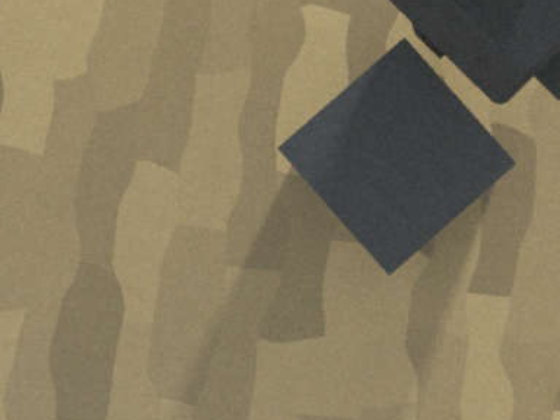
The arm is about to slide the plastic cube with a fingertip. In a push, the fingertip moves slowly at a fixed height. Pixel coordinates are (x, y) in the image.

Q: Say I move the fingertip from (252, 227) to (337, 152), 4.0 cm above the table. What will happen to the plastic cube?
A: It slides, and turns clockwise by about 15° (seen from above).
